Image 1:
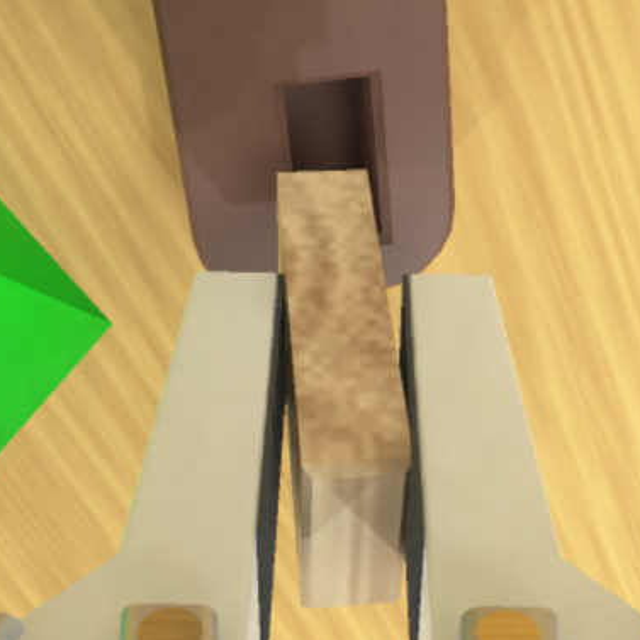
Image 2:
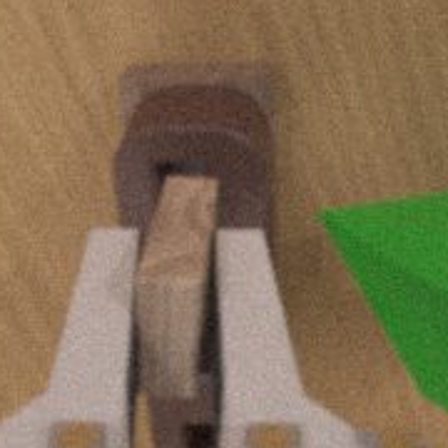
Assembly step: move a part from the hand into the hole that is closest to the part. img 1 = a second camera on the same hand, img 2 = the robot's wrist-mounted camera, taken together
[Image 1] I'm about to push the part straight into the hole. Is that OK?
No. Swing the part's back end 3° right and 9° toward the camera, pivoting on its tip. Twist it 5° counterclockwise, as seen from its back end. Shift the part 3.6 mm right and 2.8 mm toward the camera. Then slide it straight in.

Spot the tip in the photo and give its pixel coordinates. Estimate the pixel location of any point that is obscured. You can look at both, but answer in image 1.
(320, 239)

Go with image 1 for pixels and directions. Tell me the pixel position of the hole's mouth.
(335, 167)

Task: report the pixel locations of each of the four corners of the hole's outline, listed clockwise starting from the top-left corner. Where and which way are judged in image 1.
(283, 90), (371, 79), (383, 237), (301, 248)

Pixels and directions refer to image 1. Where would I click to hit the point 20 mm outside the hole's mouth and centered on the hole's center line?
(356, 254)

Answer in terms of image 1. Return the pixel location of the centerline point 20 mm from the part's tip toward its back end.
(334, 366)

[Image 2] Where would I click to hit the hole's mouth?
(182, 209)

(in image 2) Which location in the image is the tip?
(190, 225)

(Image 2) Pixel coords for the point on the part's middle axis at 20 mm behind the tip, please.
(181, 272)

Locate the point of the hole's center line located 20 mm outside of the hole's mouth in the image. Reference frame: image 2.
(169, 264)

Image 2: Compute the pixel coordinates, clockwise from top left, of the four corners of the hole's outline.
(153, 165), (202, 164), (209, 250), (163, 249)

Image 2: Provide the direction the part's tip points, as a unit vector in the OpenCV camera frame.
[0.09, -0.40, 0.91]

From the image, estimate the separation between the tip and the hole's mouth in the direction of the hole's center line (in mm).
10.9 mm

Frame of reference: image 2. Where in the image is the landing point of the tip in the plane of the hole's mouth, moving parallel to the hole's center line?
(196, 196)

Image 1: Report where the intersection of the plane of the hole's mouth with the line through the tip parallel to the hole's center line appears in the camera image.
(310, 193)

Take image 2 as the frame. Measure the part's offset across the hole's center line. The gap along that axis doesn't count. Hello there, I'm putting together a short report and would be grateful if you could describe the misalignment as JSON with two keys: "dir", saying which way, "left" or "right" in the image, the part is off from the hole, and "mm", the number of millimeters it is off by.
{"dir": "right", "mm": 2.4}

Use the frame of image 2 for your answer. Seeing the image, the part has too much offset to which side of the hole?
The right
